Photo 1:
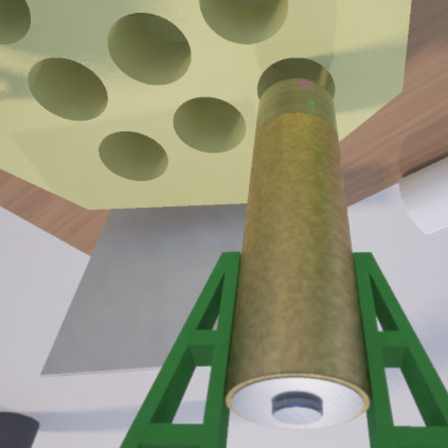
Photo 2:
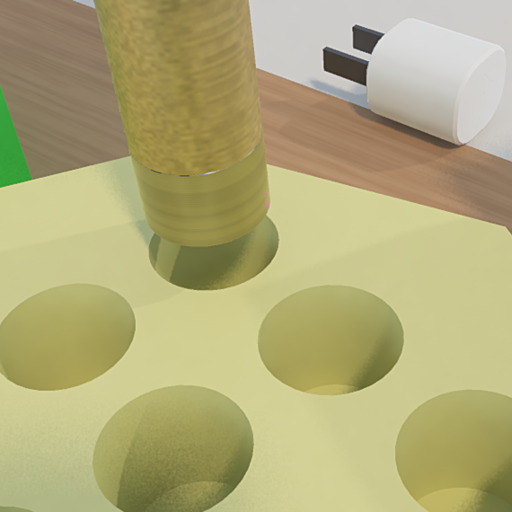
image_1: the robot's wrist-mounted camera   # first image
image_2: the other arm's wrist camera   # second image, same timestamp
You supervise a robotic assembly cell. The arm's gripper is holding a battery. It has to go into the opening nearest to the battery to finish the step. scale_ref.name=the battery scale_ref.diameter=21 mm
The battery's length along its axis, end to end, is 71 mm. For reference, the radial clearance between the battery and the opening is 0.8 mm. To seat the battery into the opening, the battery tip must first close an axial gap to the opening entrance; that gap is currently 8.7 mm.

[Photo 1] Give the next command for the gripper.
It's lined up and straight, so push it straight in.

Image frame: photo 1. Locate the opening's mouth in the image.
[296, 91]

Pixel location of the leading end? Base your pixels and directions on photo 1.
[296, 109]

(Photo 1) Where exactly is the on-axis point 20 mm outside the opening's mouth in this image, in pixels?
[296, 136]

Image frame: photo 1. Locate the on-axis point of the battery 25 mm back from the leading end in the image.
[296, 176]

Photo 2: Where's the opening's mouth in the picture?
[213, 243]

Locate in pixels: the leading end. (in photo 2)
[207, 205]

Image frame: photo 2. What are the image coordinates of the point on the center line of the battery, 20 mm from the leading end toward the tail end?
[190, 104]

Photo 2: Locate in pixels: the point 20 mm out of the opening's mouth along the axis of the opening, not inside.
[197, 150]

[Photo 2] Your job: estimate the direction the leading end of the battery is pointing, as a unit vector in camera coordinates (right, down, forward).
[0.06, 0.71, 0.70]

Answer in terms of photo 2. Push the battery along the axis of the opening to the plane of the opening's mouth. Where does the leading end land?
[214, 243]

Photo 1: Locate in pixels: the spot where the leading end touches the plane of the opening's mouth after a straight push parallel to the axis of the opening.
[296, 91]
